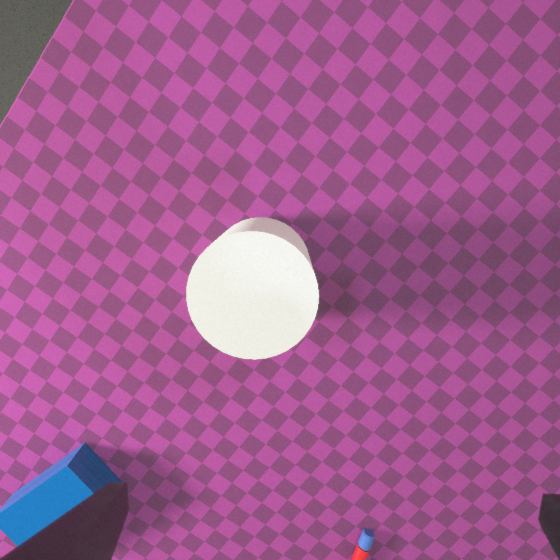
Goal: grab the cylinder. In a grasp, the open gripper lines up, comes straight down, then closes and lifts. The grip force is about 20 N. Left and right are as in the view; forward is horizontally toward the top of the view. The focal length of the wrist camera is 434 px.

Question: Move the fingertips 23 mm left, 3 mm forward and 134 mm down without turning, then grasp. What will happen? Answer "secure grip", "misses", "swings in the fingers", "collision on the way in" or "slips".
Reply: secure grip

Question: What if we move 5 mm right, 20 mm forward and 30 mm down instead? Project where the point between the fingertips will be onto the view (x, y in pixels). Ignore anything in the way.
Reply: (344, 341)

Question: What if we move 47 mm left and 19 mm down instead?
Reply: (120, 438)

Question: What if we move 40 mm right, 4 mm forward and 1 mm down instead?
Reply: (548, 479)
